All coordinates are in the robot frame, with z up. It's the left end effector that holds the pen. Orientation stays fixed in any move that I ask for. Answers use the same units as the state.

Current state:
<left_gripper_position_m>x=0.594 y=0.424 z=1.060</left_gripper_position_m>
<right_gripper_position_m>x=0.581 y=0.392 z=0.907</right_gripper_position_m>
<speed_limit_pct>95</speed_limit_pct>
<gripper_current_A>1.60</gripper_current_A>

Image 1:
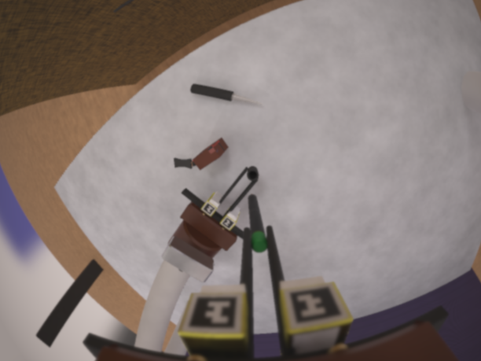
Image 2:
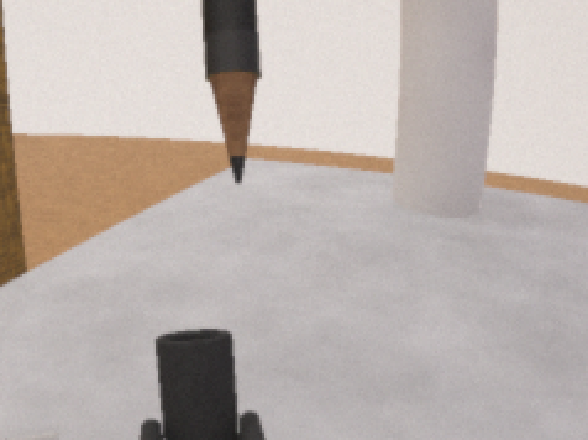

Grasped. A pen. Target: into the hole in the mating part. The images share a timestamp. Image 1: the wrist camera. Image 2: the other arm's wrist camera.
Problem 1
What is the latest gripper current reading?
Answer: 1.60 A
